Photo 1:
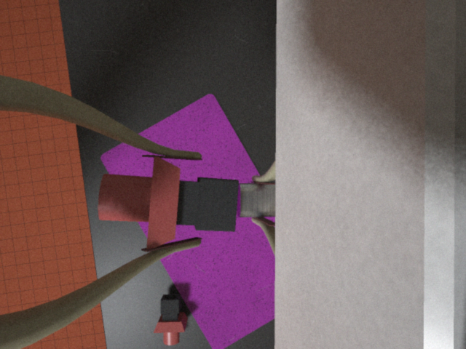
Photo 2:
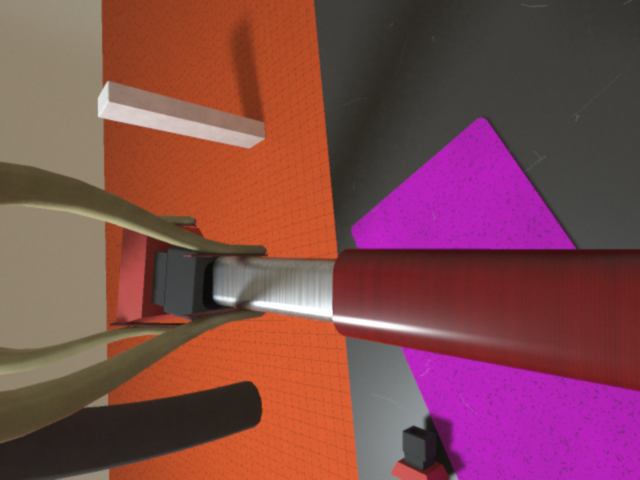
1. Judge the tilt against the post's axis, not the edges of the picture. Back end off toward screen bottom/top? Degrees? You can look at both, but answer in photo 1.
Toward screen top, 4°

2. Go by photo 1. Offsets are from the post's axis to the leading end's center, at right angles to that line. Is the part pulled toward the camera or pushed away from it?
pulled

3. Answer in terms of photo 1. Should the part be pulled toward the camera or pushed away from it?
pushed

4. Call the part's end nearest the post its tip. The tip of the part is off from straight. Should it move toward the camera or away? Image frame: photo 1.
toward

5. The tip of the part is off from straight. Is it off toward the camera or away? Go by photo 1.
away

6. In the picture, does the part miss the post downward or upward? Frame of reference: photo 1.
It misses downward in the picture.

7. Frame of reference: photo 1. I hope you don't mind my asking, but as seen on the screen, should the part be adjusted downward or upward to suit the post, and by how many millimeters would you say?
Upward, 2 mm

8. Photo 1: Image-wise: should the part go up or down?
Up
